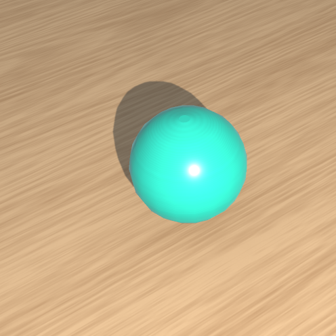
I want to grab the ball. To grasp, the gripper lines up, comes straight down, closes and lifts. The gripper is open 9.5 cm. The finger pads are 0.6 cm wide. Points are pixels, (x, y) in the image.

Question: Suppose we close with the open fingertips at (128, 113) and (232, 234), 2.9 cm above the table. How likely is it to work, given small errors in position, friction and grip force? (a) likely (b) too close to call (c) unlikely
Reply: a
